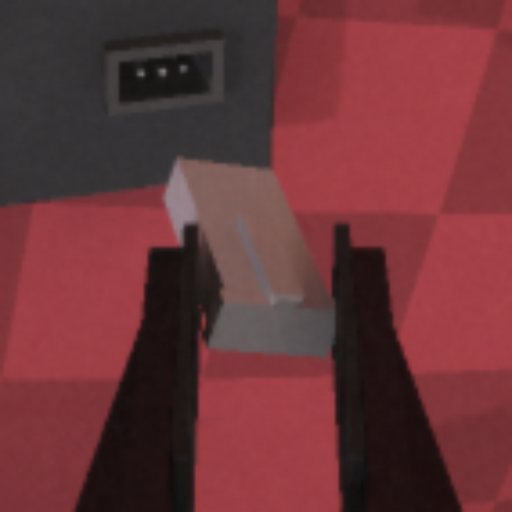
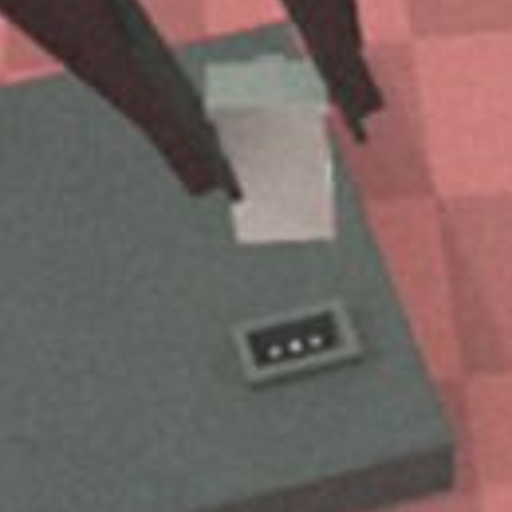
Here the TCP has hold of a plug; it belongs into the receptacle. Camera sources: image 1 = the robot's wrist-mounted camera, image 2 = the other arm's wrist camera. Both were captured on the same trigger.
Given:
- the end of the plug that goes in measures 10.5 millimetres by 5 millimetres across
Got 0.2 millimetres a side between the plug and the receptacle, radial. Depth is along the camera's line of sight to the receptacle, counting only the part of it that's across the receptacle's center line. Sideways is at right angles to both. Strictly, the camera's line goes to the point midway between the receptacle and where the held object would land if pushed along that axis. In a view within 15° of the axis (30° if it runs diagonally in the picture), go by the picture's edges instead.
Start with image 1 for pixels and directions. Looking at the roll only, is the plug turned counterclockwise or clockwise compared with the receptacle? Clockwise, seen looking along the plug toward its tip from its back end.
clockwise

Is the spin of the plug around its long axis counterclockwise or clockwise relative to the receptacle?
clockwise

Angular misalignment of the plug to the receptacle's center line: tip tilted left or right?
right

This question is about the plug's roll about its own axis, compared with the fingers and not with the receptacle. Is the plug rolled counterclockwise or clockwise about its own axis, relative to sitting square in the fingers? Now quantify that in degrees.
18° clockwise

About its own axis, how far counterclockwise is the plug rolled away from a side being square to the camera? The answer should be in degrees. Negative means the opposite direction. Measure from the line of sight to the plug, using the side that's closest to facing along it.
-34
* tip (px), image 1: (218,182)
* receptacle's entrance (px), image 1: (165,77)
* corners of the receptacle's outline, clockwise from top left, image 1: (118,62), (212,51), (211,92), (119,104)
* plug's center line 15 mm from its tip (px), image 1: (253,272)
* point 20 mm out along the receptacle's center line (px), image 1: (213,171)
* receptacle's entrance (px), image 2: (295,339)
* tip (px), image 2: (286,223)
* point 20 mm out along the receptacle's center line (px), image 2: (288,235)
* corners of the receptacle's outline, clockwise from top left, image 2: (244,332), (332,310), (346,346), (256,369)
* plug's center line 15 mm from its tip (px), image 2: (274,138)
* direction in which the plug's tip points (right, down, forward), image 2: [0.07, 0.56, 0.82]
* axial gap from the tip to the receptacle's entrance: 2.22 cm
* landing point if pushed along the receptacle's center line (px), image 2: (294,339)
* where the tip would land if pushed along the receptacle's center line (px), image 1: (164,77)

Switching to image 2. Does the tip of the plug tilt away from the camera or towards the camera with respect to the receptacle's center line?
away

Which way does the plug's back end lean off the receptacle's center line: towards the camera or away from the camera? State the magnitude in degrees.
2° towards
